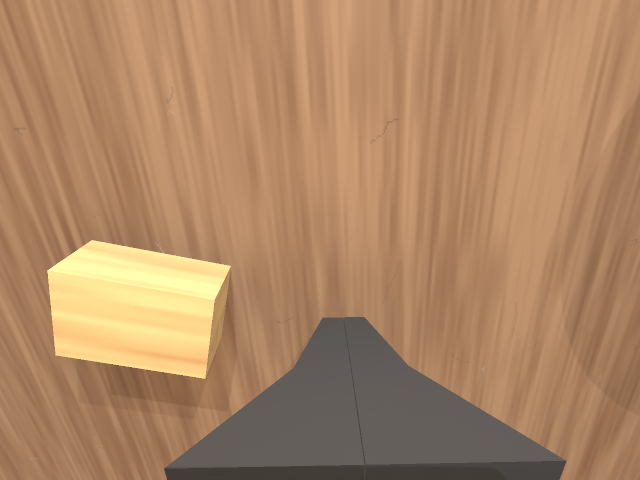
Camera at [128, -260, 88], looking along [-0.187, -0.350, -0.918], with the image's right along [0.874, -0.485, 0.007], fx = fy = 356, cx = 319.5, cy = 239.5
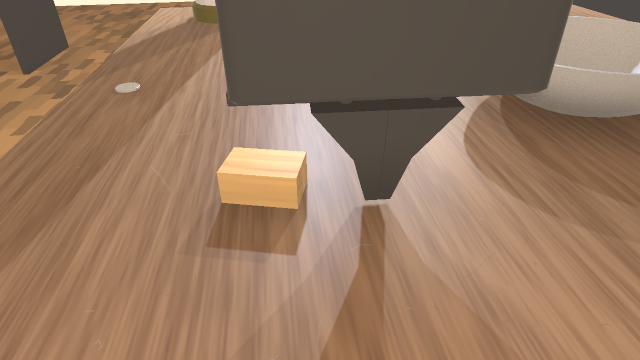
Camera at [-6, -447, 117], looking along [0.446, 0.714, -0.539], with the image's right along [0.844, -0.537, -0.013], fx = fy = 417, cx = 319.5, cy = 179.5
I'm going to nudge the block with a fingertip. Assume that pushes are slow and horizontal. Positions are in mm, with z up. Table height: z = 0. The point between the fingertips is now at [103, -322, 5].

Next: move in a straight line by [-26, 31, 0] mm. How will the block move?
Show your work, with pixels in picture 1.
The push goes from [343, 335] to [205, 292].
In picture 1, it goes mostly left.
The center of mass is at [147, 308]. Projected to the push's height, it's at [153, 300].
The push's line passes above the center of mass.
Pushing left, above the center of mass, turns it counterclockwise.
Answer: It slides, and turns counterclockwise by about 15° (seen from above).

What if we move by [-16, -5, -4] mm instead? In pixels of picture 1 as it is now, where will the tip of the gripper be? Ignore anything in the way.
[302, 359]

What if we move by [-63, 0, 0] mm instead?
[168, 413]

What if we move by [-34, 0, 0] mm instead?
[245, 379]
